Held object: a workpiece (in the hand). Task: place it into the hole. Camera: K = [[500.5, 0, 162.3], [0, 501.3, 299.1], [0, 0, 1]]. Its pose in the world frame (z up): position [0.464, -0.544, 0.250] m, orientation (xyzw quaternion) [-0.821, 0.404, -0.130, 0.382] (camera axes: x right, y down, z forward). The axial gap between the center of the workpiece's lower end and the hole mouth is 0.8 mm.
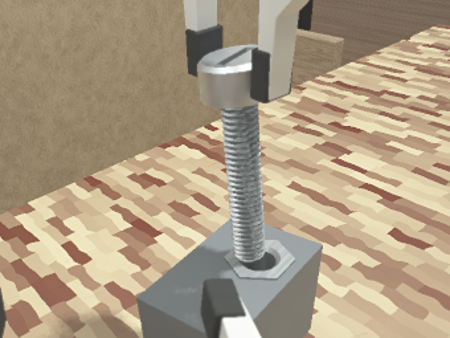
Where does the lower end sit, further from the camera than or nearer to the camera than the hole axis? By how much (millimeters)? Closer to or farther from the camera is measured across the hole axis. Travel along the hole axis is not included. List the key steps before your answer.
Lower end at (249, 253), hole at (259, 257)
Gap along the axis ≈ 0.8 mm
Pushed straight in, it lands at (249, 254)
Its miss has a component of 3.1 px further from the camera
Scale that way ≈ 1.24 px/mm
Offset = 3.1 / 1.24 = 2.5 mm
=> further, 2.5 mm

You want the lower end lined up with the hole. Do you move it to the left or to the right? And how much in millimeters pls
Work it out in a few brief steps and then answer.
Lower end at (249, 253), hole at (259, 257)
Gap along the axis ≈ 0.8 mm
Pushed straight in, it lands at (249, 254)
Its miss has a component of 10.0 px to the left
Scale that way ≈ 2.03 px/mm
Offset = 10.0 / 2.03 = 4.9 mm
=> right, 4.9 mm

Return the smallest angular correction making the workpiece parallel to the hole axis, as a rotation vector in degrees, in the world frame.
[5, 1, 0]

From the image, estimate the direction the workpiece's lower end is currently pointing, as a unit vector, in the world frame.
[0.01, -0.09, -1.00]

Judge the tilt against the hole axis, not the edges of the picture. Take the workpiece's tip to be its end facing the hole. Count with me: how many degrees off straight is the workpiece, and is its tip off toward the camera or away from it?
2 degrees, toward the camera.

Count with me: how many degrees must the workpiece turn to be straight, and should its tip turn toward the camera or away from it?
2 degrees, away from the camera.

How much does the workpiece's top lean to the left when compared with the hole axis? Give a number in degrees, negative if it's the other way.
4

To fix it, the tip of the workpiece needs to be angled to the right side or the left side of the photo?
It needs to be angled to the left side.

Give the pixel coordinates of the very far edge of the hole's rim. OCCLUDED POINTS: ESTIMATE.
(259, 247)

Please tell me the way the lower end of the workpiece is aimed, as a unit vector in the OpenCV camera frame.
[0.17, 0.76, 0.63]

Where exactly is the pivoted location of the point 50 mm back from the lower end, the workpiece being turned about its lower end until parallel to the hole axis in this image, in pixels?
(251, 162)

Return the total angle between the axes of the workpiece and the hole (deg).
5 degrees
